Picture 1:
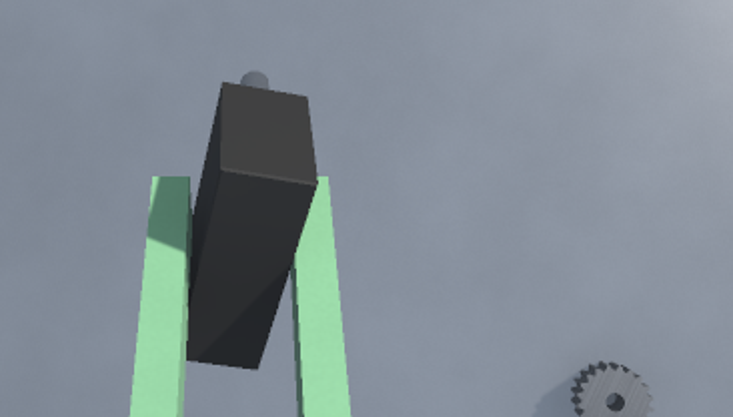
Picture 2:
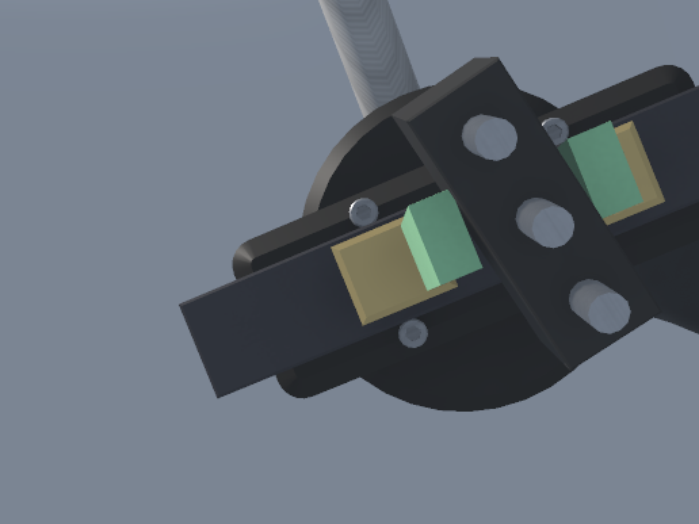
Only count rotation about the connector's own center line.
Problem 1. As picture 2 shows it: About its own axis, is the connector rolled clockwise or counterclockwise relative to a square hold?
Counterclockwise

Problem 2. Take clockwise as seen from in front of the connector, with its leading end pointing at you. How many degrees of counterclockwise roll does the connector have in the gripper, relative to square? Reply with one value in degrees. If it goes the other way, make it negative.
12
